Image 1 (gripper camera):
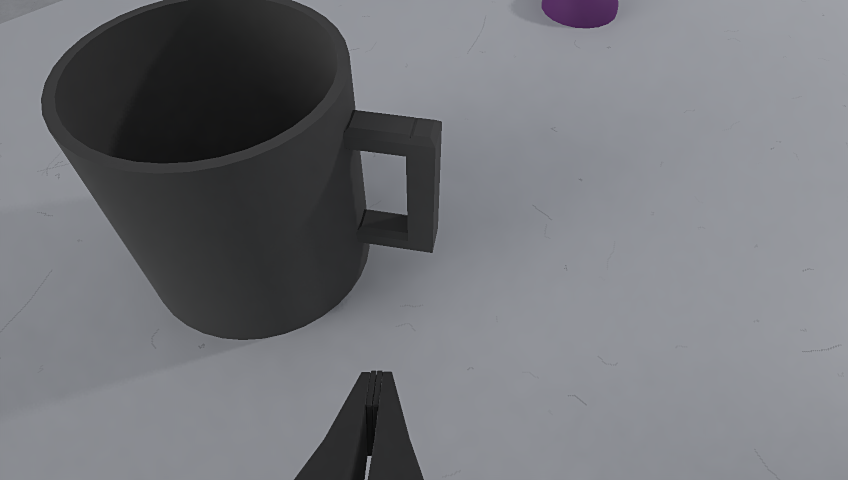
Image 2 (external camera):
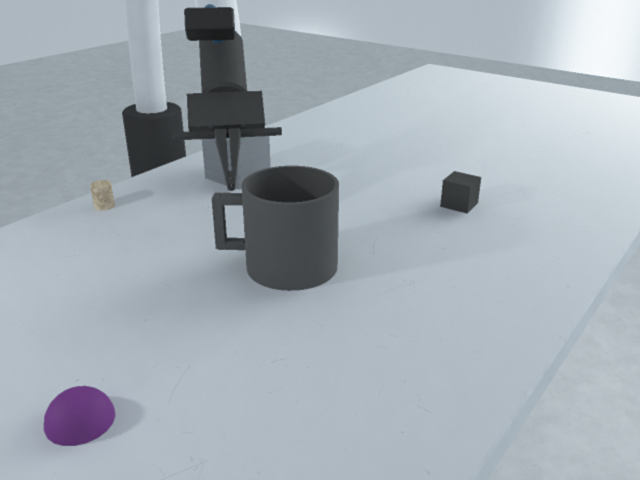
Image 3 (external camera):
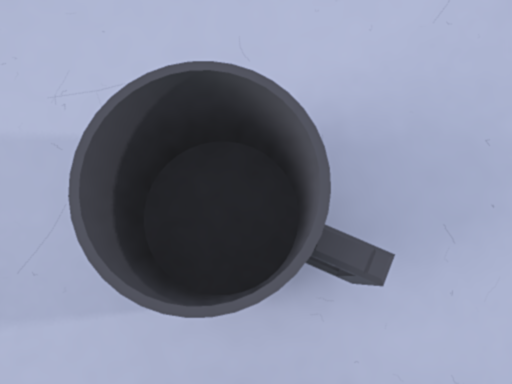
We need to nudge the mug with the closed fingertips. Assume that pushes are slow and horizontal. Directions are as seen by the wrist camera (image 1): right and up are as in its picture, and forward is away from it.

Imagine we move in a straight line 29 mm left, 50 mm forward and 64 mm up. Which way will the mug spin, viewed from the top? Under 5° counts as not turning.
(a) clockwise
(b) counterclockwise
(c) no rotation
b

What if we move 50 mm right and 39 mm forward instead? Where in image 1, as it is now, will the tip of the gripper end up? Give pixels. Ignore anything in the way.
[542, 360]

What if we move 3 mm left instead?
[366, 393]
